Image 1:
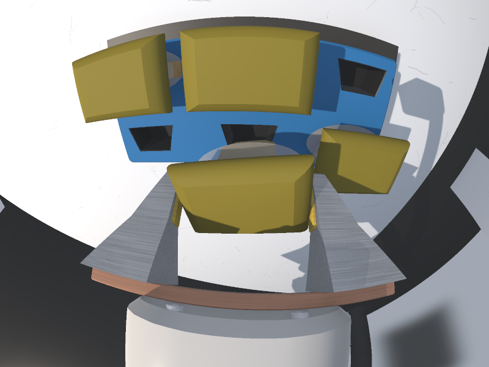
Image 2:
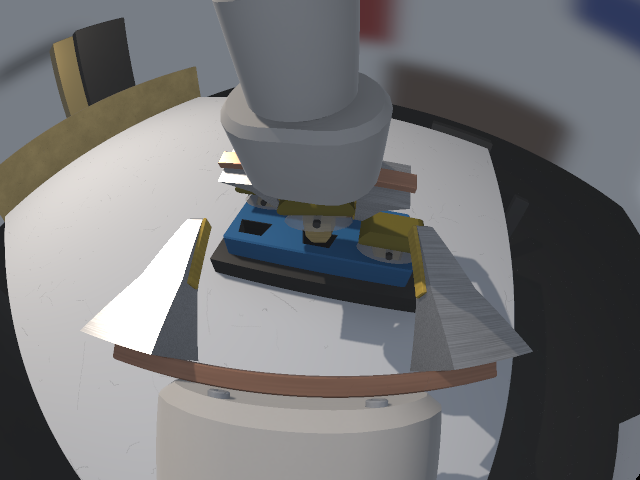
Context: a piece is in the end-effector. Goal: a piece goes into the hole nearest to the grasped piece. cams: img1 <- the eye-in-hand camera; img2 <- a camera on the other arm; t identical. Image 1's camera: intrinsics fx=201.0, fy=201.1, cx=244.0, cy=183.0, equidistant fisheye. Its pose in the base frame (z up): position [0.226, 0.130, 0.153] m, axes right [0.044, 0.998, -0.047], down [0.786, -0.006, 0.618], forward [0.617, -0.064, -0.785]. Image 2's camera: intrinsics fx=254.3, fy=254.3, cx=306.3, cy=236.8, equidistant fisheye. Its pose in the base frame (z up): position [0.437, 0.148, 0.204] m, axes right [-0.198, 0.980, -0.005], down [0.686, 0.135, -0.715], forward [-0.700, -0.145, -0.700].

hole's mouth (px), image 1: (248, 138)
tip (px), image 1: (251, 147)
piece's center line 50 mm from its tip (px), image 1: (241, 208)
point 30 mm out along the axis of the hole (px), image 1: (247, 166)
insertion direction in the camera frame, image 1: [0.05, -0.62, 0.78]
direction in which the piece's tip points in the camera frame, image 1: [0.11, -0.62, 0.78]
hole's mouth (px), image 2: (317, 238)
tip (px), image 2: (319, 239)
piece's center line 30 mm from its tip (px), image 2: (317, 212)
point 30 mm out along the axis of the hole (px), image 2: (318, 212)
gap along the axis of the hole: 0.004 m
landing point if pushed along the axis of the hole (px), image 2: (319, 242)
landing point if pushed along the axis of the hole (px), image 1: (251, 144)

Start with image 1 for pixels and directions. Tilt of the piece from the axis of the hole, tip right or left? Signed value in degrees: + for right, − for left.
4

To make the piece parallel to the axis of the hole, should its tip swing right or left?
left

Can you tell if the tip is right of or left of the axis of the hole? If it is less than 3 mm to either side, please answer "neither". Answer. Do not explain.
neither

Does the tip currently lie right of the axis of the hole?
yes

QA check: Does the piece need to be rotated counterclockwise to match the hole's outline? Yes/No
No

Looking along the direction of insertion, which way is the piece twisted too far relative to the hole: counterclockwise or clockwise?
counterclockwise

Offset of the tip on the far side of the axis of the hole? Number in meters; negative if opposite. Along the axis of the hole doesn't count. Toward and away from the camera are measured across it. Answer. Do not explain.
0.004

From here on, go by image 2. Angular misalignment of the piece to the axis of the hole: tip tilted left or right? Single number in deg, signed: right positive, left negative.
4
